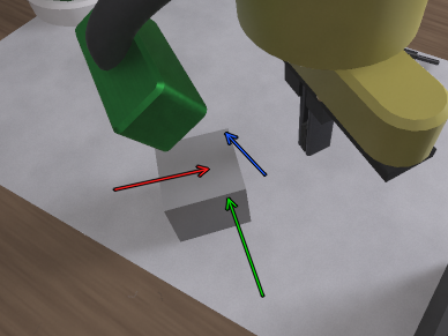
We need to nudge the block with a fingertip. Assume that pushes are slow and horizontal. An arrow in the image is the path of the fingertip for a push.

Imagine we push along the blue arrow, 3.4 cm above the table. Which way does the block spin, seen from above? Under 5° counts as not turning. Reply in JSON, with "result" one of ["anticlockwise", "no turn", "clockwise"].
{"result": "anticlockwise"}
